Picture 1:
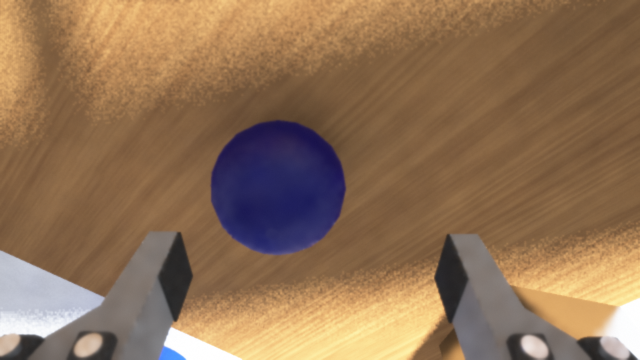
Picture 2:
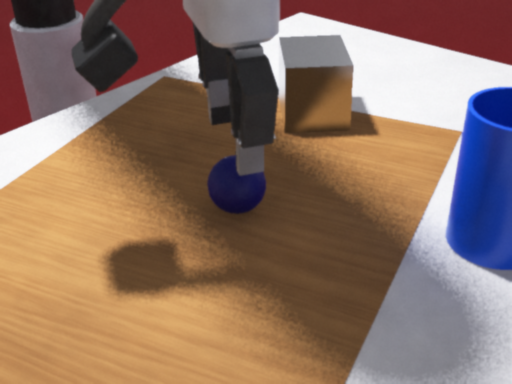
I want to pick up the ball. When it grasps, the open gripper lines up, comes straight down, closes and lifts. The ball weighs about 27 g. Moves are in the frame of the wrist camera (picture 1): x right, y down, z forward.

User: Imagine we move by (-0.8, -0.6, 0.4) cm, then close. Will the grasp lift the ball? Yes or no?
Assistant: No
